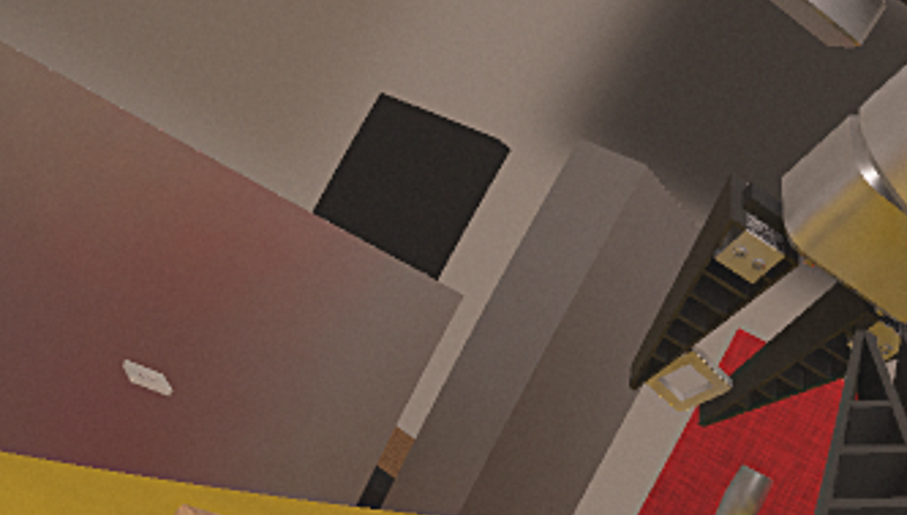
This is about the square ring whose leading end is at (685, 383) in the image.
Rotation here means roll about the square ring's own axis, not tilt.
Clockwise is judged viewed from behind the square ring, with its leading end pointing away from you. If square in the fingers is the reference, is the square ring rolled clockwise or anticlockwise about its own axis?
Anticlockwise
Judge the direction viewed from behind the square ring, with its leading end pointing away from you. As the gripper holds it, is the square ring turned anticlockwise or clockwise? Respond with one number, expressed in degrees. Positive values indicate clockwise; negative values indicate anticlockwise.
-15
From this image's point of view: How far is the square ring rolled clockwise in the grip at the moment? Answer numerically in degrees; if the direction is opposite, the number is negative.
15
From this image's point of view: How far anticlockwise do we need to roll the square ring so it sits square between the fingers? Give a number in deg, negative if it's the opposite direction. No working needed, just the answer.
15
